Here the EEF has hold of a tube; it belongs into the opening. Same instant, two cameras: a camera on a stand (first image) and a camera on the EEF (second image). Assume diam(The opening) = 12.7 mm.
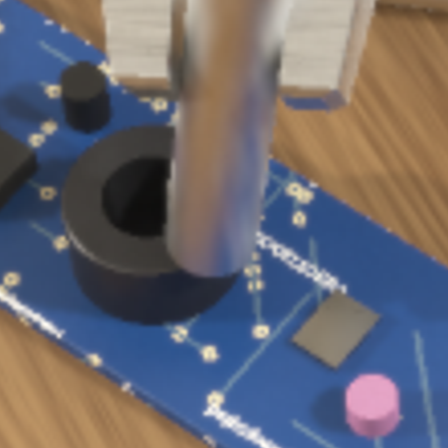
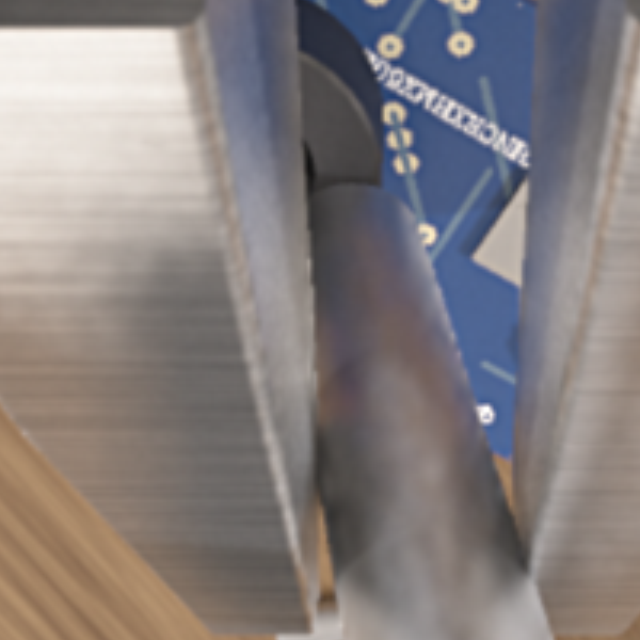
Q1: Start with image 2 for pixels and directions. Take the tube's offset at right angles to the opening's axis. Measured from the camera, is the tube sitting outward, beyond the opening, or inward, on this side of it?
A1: Outward
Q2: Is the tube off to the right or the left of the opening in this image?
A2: The right
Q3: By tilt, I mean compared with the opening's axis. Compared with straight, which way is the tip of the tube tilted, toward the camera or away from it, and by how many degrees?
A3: Away from the camera, 2°
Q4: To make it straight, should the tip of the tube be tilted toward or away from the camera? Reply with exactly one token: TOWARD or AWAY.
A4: TOWARD
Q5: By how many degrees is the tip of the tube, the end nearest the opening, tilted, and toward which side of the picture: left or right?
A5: 8° to the left
